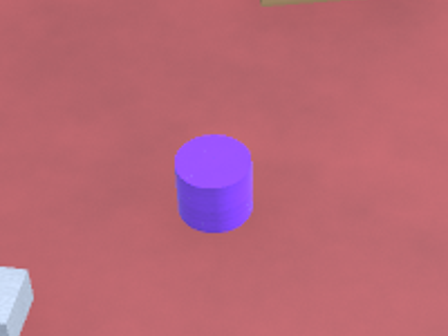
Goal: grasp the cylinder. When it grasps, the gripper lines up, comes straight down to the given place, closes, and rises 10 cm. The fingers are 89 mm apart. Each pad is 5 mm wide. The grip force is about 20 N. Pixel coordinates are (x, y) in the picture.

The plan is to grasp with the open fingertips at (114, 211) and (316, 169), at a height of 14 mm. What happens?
It's held firmly, and lifts cleanly.
